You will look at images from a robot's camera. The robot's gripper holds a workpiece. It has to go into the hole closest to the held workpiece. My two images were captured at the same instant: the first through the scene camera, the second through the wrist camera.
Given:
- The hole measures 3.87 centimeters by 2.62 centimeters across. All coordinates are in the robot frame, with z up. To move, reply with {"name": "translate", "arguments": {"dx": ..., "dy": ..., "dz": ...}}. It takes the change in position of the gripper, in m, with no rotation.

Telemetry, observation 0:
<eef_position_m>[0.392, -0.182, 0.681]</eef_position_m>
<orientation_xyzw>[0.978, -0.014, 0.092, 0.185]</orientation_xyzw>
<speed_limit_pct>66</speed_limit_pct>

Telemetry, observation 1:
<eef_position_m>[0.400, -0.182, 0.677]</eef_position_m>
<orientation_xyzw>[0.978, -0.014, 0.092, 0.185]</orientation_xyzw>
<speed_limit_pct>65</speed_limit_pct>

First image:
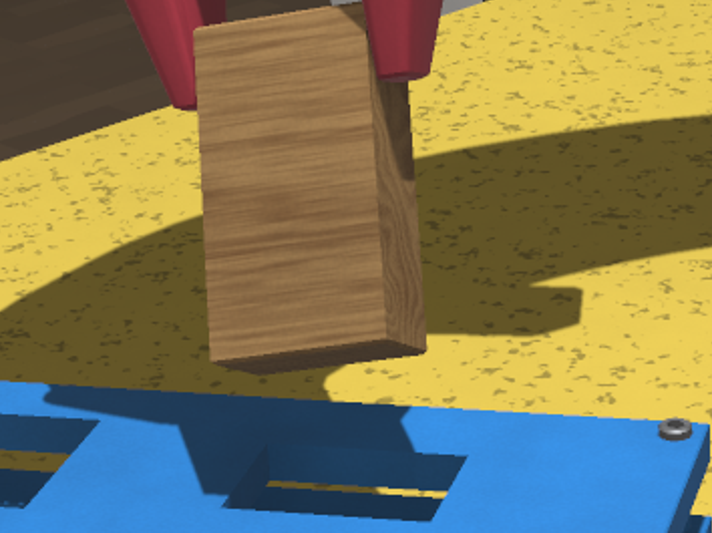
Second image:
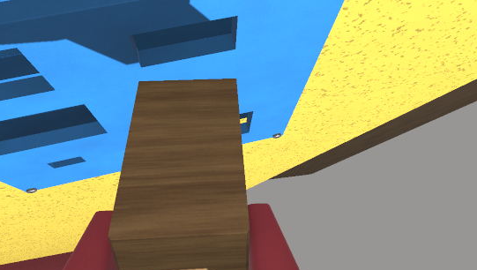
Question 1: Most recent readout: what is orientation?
[0.978, -0.014, 0.092, 0.185]
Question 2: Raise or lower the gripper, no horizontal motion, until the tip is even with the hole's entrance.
{"name": "translate", "arguments": {"dx": 0.000, "dy": 0.000, "dz": -0.024}}
